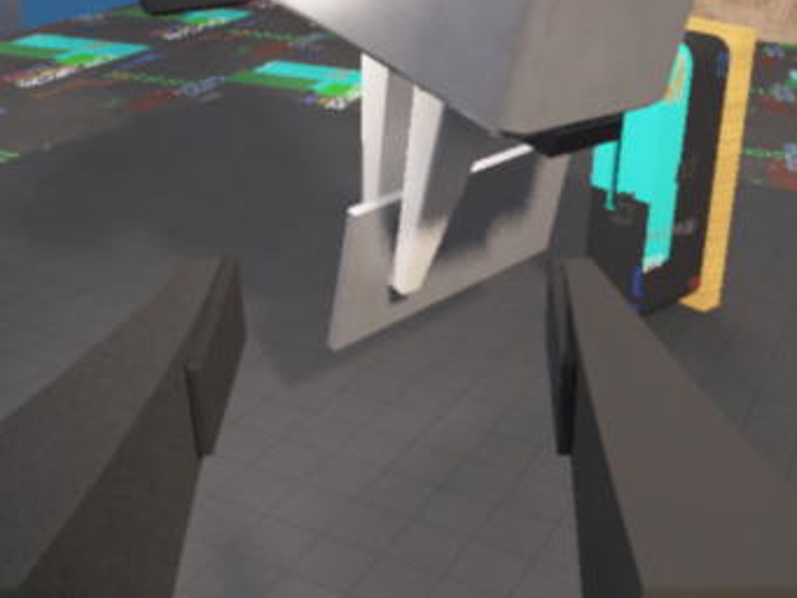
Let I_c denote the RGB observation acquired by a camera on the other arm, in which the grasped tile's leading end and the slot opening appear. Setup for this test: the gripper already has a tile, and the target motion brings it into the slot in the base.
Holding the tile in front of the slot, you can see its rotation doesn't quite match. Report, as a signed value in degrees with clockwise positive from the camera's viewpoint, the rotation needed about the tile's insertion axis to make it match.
-12 degrees
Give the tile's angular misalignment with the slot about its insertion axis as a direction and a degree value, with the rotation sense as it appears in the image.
clockwise 12 deg
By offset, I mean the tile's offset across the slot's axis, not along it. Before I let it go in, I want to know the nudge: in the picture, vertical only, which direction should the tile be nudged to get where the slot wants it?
Up
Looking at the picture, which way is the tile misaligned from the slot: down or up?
Down
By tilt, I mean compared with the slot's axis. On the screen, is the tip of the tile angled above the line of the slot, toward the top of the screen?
Yes
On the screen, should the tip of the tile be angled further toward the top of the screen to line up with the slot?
No
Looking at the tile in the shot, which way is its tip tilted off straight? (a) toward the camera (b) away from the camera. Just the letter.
b
